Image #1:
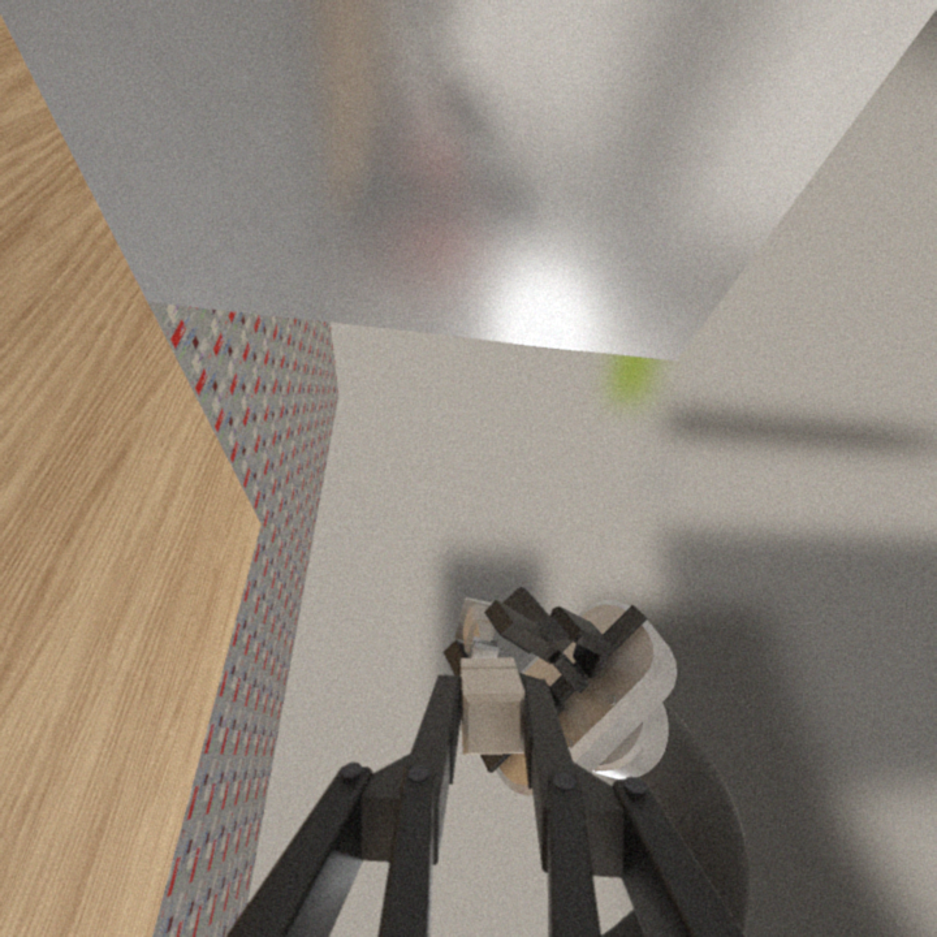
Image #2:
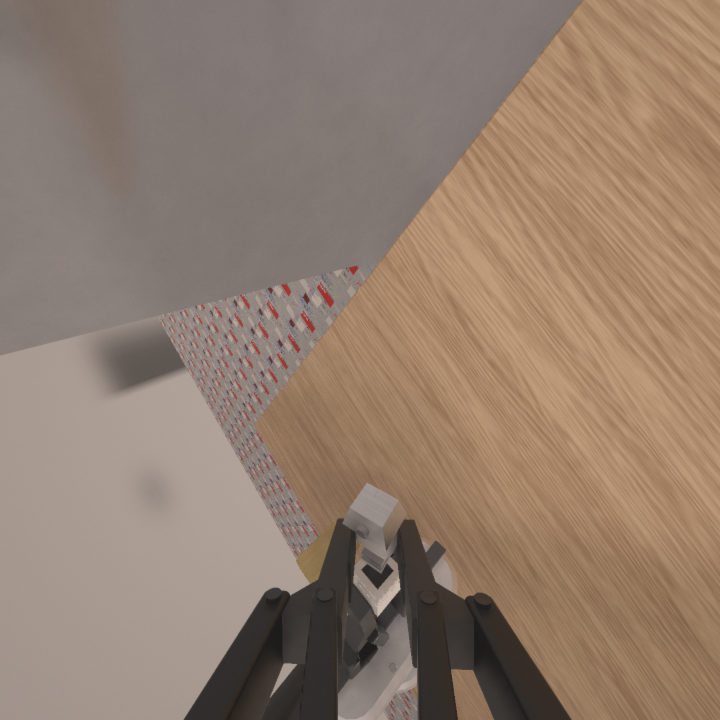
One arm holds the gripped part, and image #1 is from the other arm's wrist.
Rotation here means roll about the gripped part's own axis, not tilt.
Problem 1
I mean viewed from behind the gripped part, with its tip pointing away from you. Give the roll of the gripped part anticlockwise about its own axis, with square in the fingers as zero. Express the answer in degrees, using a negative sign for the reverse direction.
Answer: -31.6

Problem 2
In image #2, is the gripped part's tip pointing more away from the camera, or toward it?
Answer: away
